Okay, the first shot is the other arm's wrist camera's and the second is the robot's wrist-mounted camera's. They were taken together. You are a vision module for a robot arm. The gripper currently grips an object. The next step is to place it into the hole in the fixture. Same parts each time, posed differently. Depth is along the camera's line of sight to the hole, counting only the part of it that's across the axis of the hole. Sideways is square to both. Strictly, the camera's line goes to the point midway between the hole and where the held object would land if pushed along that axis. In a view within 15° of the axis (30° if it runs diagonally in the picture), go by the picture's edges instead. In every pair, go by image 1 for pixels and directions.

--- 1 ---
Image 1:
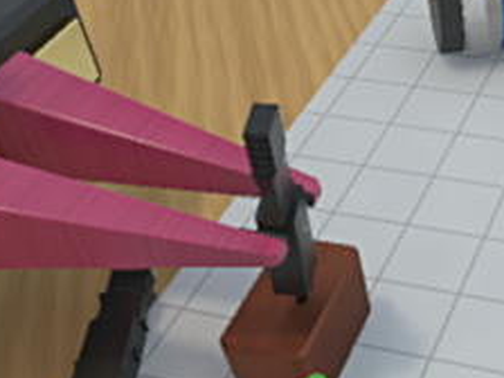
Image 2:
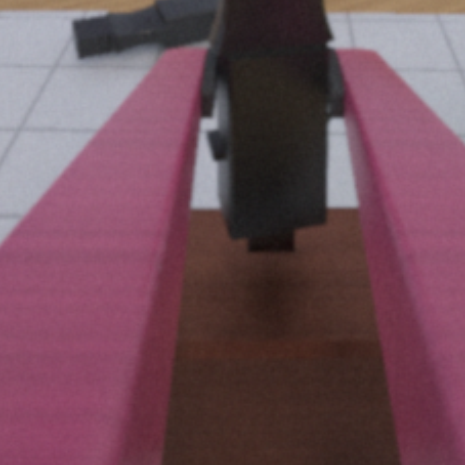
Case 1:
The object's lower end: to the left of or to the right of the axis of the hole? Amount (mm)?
left, 1 mm

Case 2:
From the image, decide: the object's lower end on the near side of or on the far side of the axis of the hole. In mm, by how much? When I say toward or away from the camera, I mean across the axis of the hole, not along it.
far side, 1 mm

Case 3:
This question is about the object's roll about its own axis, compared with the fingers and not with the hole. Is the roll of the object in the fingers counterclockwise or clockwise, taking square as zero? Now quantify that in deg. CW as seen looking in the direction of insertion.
counterclockwise, 13.6 deg

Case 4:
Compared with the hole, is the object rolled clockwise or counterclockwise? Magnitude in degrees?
counterclockwise, 13.6 deg
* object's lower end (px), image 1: [298, 288]
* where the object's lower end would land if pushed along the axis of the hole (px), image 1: [300, 294]

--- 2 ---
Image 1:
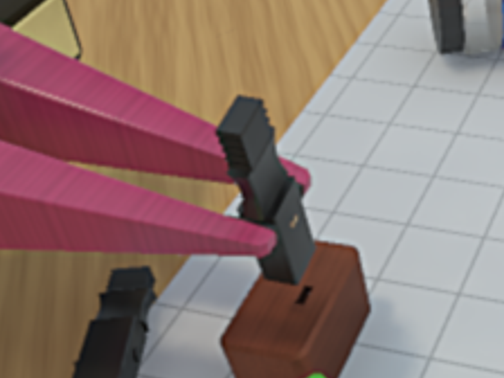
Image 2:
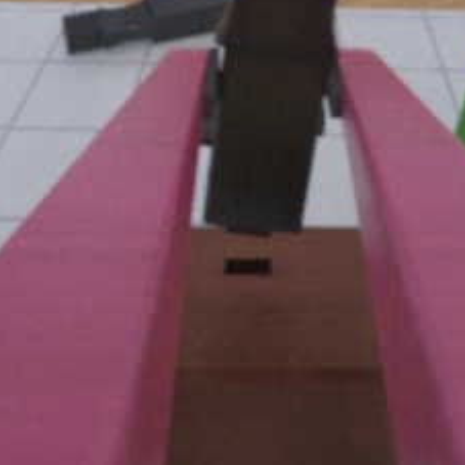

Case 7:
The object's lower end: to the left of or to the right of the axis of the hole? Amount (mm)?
left, 1 mm

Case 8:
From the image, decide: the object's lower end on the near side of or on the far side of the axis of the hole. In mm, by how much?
far side, 1 mm

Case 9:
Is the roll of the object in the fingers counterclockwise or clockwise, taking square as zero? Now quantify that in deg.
counterclockwise, 0.2 deg

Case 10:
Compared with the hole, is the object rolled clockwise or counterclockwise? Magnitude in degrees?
0.0 deg
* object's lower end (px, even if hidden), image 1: [293, 273]
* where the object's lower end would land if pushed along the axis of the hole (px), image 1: [300, 294]
